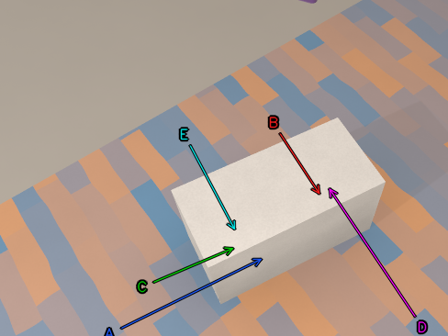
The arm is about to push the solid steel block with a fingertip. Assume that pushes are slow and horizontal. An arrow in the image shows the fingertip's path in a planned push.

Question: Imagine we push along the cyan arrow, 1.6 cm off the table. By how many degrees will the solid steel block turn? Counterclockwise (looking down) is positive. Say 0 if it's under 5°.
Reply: 25
